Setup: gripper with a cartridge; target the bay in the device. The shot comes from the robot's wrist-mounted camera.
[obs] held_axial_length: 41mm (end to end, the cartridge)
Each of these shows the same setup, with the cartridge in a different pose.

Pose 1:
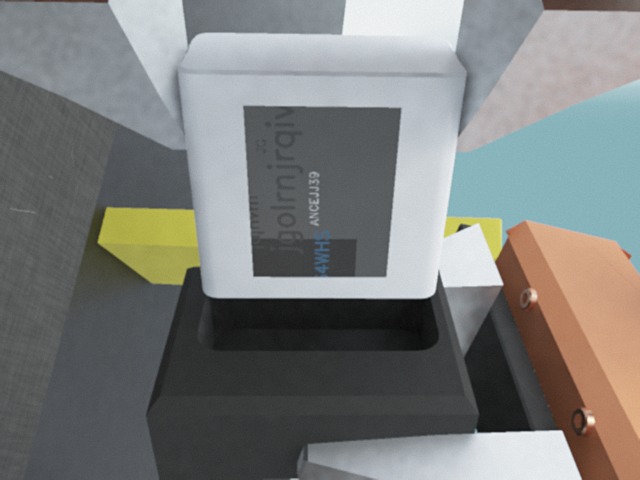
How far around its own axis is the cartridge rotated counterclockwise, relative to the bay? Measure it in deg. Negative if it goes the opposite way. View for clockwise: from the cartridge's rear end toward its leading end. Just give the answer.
0
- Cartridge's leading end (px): (319, 268)
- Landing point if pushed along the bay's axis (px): (318, 310)
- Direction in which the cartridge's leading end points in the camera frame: [-0.02, 0.83, 0.55]

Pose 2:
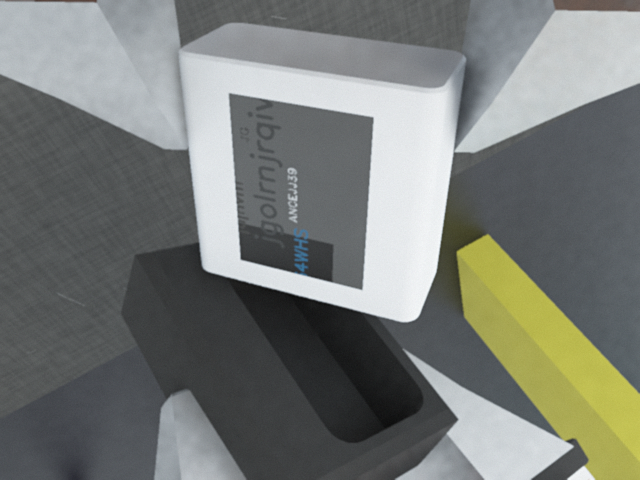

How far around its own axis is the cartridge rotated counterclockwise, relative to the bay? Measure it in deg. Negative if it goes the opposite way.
32
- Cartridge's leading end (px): (319, 268)
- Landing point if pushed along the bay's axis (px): (303, 299)
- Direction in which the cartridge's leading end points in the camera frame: [-0.02, 0.83, 0.55]

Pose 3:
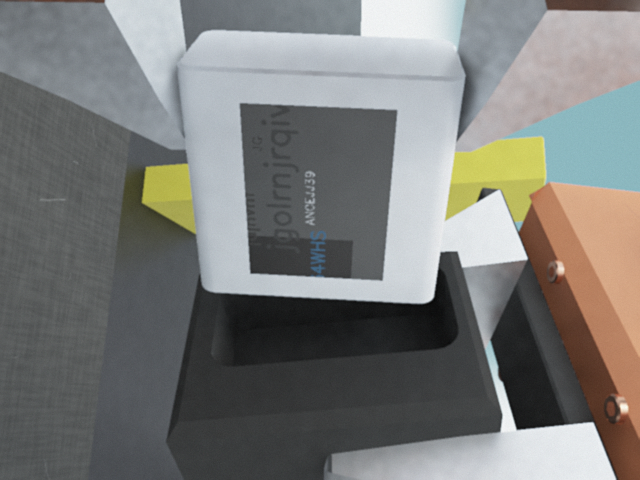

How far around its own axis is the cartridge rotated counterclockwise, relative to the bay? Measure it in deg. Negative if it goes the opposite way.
-5
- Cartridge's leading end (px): (319, 268)
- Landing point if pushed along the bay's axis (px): (324, 298)
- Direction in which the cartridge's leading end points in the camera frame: [-0.02, 0.83, 0.55]

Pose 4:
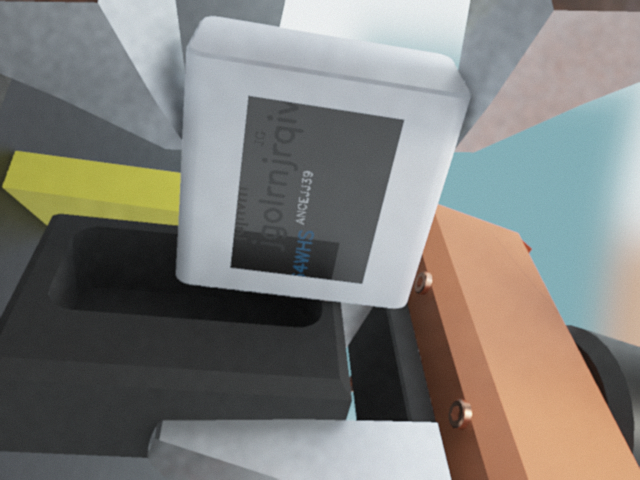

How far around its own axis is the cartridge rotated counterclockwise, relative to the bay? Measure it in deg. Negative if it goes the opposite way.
-3
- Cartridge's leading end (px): (294, 266)
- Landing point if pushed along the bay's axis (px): (293, 268)
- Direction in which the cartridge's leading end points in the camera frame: [-0.17, 0.82, 0.55]

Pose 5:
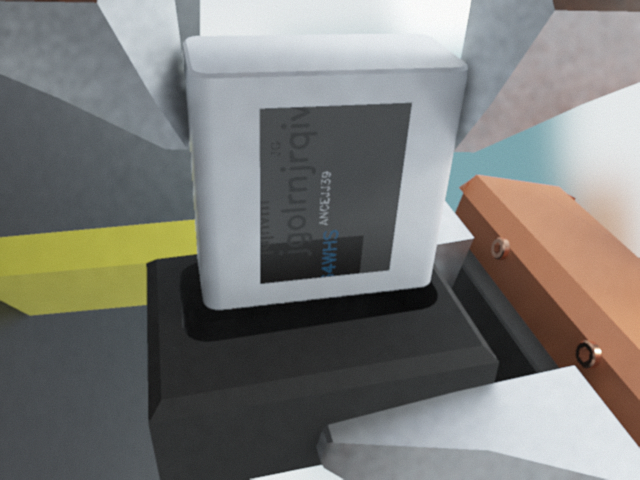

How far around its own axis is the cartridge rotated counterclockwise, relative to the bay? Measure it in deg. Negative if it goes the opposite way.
0
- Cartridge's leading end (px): (312, 269)
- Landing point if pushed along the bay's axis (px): (312, 273)
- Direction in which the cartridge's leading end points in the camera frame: [-0.06, 0.84, 0.54]

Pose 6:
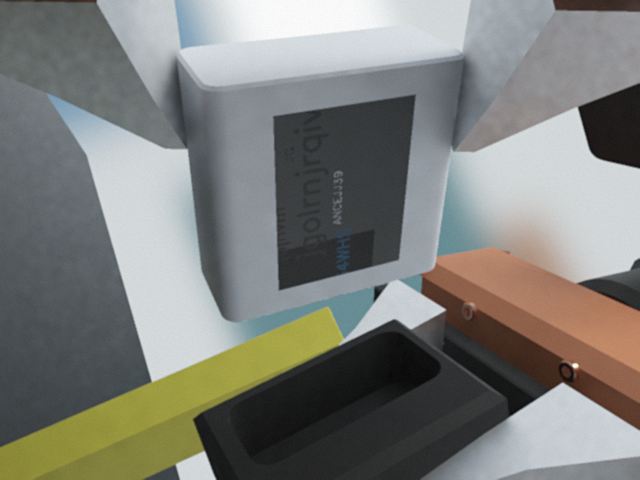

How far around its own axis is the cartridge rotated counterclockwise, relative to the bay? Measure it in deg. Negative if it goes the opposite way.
-5
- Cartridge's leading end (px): (319, 268)
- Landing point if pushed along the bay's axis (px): (351, 405)
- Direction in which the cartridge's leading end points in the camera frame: [-0.02, 0.83, 0.55]

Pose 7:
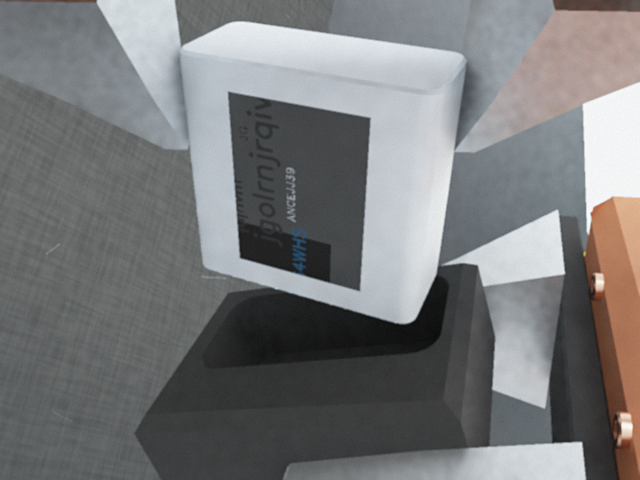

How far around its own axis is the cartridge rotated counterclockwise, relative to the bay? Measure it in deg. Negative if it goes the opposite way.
-8
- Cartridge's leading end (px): (319, 268)
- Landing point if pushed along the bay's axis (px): (330, 299)
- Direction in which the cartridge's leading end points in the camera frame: [-0.02, 0.83, 0.55]
